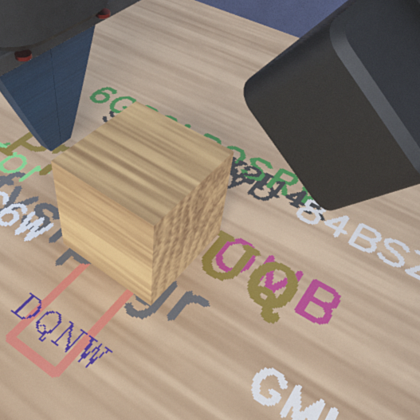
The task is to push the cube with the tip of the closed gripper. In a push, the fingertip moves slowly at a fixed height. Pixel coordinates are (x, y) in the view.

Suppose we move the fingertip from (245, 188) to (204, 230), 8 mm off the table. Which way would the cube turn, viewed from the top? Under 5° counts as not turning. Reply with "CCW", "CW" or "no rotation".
CW
